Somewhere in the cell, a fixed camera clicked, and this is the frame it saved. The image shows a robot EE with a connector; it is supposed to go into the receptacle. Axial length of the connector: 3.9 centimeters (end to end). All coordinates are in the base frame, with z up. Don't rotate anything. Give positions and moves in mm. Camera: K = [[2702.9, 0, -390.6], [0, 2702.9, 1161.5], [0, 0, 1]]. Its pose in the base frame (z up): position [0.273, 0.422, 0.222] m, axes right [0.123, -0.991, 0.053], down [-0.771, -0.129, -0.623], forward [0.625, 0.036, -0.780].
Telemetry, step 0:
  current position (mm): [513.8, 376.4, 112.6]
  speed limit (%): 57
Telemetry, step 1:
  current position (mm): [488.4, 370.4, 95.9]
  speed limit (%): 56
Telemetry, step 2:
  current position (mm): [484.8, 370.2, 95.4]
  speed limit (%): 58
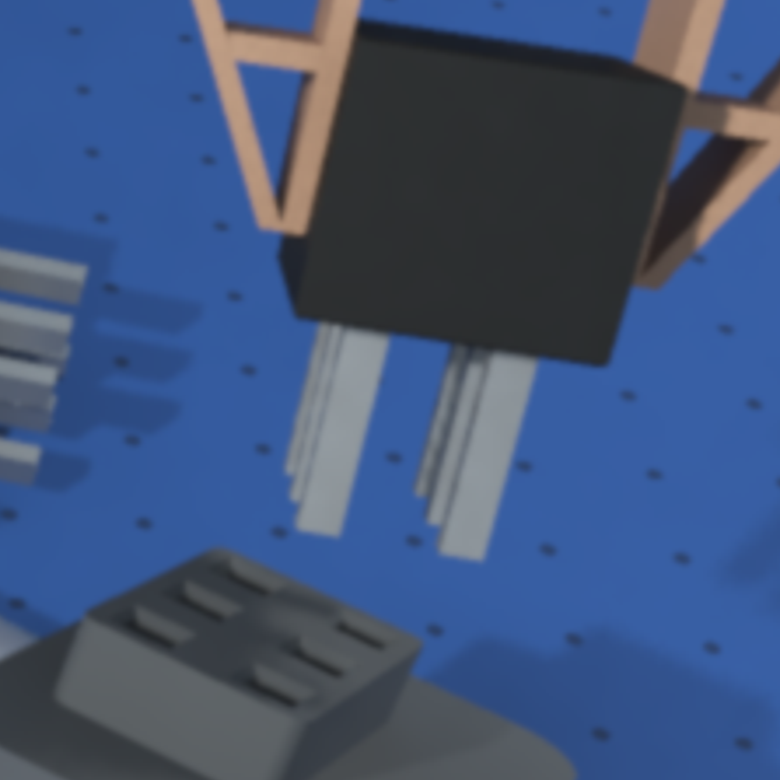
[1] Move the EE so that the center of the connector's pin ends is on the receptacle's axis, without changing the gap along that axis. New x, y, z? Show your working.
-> Now at [484.8, 370.2, 95.4]
Move by [-1.0, 5.9, 1.4]
x: 484.8 - 1.0 = 483.8
y: 370.2 + 5.9 = 376.1
z: 95.4 + 1.4 = 96.8
Final answer: [483.8, 376.1, 96.8]
